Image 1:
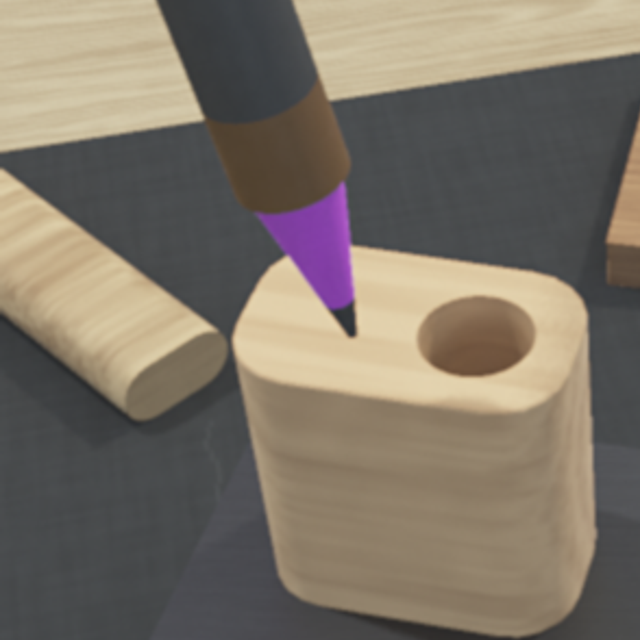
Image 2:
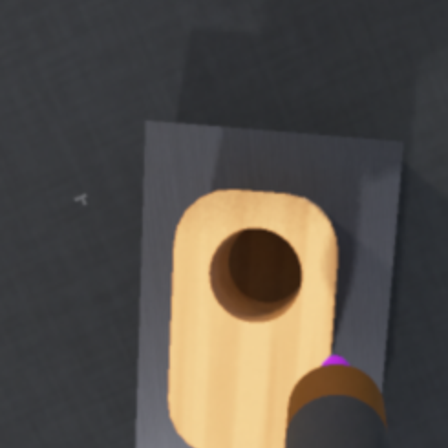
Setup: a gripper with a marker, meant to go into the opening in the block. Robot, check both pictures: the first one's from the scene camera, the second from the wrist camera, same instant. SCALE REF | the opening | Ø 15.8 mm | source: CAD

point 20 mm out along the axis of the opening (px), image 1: [466, 220]
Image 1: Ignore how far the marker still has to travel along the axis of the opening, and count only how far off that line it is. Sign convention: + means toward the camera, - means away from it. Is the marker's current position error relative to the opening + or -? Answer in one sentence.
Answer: The error is +.
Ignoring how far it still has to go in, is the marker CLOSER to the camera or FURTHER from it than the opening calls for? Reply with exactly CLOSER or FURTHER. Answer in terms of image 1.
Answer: CLOSER
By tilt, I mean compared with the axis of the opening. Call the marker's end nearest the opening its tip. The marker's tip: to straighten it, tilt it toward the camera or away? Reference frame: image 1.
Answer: Away, by 3°.
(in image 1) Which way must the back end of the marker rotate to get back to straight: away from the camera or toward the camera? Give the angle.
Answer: Toward the camera, 3°
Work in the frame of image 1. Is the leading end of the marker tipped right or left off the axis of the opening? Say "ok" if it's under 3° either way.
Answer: right
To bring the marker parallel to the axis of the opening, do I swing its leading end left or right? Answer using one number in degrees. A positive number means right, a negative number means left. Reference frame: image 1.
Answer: -10
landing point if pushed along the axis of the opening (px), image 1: [361, 397]
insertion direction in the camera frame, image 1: [-0.01, 0.73, 0.68]
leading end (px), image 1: [352, 335]
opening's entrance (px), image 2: [255, 275]
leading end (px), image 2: [334, 356]
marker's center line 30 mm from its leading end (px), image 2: [336, 421]
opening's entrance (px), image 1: [476, 335]
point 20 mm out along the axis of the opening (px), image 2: [248, 283]
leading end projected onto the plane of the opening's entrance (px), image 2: [334, 348]
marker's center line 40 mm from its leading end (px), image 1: [253, 73]
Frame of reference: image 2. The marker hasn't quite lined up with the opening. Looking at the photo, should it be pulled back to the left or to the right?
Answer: It should be pulled back to the left.
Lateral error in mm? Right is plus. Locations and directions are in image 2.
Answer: 13.2 mm
